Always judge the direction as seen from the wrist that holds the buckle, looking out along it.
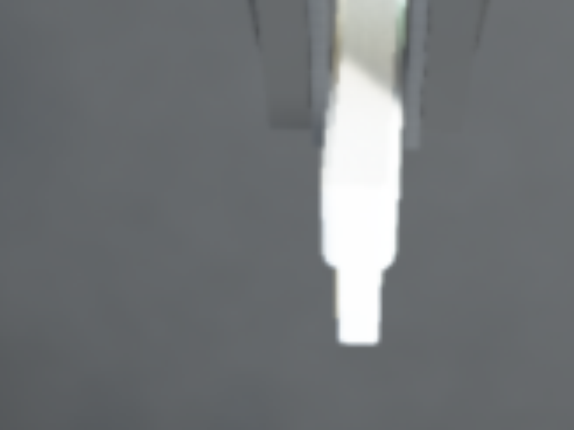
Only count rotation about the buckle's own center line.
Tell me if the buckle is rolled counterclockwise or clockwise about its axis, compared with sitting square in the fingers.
Clockwise
